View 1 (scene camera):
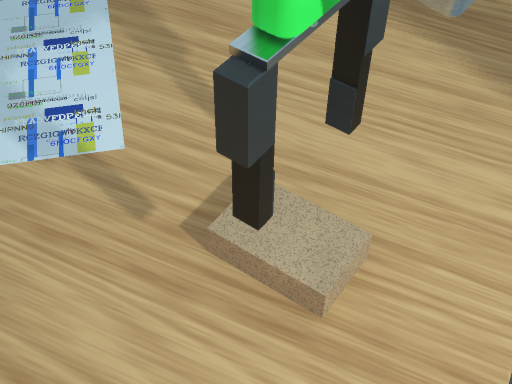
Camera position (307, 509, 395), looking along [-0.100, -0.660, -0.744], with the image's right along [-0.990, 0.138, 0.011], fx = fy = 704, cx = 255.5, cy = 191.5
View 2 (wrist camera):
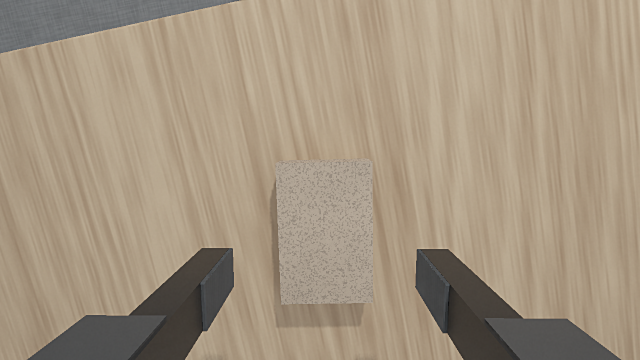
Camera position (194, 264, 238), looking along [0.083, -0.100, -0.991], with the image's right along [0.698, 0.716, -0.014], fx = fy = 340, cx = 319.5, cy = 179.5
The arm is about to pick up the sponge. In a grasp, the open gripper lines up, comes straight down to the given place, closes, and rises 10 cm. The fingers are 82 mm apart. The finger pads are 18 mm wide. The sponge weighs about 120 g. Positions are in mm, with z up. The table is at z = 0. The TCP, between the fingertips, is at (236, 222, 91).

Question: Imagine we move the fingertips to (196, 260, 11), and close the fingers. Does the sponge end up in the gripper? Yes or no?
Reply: No

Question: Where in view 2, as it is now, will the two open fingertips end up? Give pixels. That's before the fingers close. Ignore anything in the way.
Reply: (260, 140) and (384, 140)

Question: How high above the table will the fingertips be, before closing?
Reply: 11 mm

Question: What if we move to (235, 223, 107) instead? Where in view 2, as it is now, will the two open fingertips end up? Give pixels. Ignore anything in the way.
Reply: (222, 279) and (427, 280)

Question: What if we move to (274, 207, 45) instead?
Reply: (282, 297) and (419, 298)
